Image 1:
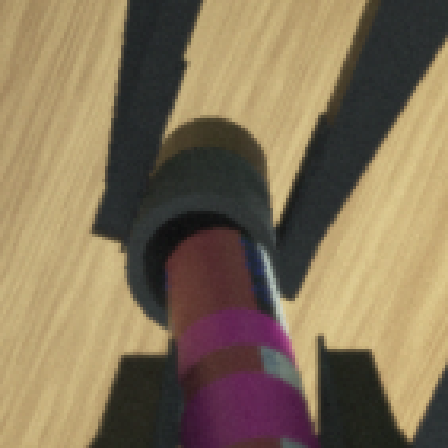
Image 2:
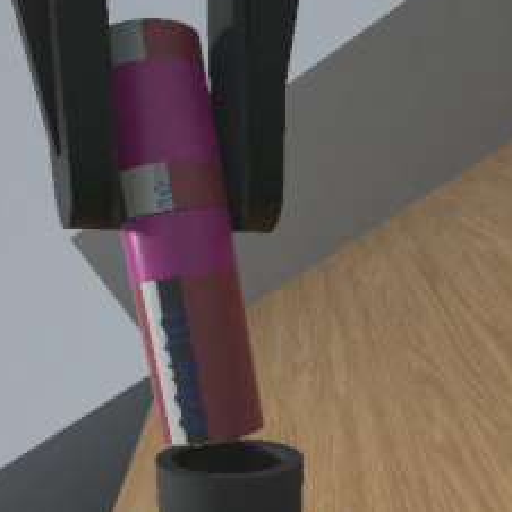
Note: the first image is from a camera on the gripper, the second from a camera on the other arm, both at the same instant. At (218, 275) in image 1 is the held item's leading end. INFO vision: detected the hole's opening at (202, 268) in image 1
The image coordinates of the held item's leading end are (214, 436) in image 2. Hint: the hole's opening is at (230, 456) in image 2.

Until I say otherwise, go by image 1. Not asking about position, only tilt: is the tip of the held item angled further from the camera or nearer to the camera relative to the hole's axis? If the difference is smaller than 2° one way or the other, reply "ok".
nearer

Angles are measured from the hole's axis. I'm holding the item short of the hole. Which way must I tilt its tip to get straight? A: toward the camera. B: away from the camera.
B

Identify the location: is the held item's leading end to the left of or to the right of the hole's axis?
right

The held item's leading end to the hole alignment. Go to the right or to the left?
left

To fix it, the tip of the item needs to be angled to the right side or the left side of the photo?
It needs to be angled to the right side.
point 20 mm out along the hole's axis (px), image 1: (197, 321)
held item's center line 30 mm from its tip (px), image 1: (241, 404)
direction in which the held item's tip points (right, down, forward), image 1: [-0.22, -0.51, 0.83]
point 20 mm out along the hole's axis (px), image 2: (226, 313)
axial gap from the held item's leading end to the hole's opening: 3 mm
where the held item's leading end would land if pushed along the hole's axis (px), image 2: (215, 458)
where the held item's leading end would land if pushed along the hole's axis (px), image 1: (218, 267)
